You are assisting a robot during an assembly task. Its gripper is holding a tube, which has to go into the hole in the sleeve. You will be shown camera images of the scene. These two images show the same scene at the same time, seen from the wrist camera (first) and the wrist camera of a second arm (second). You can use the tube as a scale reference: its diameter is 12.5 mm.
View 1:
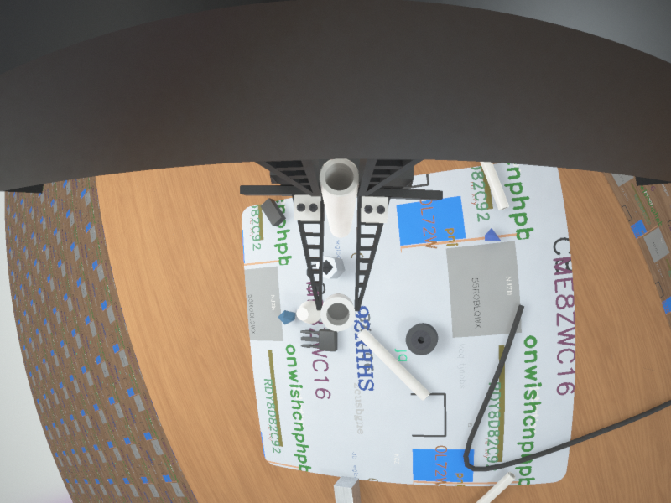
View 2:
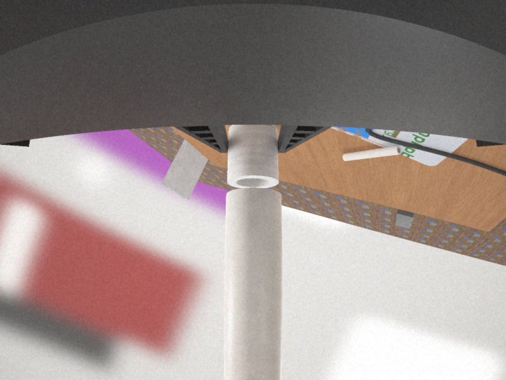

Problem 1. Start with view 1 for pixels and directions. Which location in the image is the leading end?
(340, 227)
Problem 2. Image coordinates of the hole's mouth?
(337, 314)
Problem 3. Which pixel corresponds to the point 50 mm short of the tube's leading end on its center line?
(340, 211)
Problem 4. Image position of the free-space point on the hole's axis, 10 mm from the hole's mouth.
(337, 316)
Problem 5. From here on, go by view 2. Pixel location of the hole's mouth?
(252, 182)
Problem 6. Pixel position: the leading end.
(253, 195)
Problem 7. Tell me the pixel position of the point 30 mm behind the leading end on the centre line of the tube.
(253, 330)
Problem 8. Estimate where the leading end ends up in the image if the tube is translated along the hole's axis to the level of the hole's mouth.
(253, 125)
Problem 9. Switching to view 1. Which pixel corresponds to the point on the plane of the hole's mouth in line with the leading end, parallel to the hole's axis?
(340, 229)
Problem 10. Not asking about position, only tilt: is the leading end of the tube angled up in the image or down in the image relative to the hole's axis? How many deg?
Down, 3°
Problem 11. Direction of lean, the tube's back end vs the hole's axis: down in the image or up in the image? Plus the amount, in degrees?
Up, 3°
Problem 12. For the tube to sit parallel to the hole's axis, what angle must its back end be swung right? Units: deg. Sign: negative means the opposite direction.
0
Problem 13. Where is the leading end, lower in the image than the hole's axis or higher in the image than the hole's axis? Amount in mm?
Higher, 54 mm
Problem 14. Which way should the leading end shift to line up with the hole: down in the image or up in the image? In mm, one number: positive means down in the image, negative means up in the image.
+54
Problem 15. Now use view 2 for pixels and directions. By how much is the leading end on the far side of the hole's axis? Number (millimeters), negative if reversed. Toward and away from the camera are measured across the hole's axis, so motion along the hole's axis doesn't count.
-54
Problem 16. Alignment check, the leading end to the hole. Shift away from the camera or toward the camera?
Away
